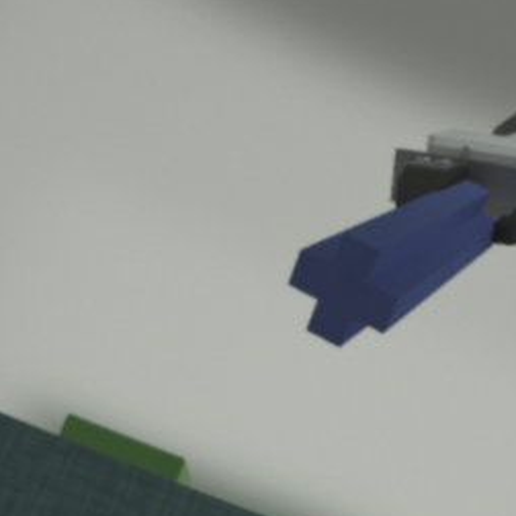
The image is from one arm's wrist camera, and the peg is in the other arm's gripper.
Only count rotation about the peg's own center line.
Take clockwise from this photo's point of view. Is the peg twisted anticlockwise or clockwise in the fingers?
clockwise
